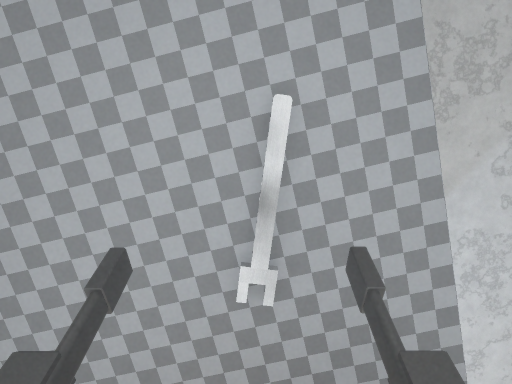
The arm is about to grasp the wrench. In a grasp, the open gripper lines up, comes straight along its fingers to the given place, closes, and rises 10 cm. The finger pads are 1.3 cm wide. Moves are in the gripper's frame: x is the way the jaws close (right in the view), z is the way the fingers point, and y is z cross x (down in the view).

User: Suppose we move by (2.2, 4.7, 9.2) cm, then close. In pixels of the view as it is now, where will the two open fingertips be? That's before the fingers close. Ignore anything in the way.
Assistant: (209, 222) and (335, 221)

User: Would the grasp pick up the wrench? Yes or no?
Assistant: No

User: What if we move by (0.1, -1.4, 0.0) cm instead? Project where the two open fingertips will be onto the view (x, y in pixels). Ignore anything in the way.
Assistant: (125, 237) and (354, 236)

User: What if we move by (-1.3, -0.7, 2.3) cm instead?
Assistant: (118, 221) and (313, 220)
